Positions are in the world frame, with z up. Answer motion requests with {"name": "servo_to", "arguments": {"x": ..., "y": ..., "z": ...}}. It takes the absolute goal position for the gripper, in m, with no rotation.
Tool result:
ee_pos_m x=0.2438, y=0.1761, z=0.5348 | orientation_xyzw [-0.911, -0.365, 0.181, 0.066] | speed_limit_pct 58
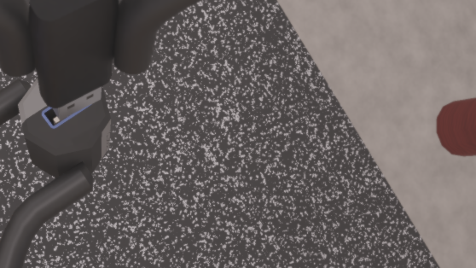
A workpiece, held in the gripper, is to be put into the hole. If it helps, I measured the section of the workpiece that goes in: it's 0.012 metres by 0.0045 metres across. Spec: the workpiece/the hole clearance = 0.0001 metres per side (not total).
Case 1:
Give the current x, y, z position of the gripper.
x=0.2438, y=0.1761, z=0.5348
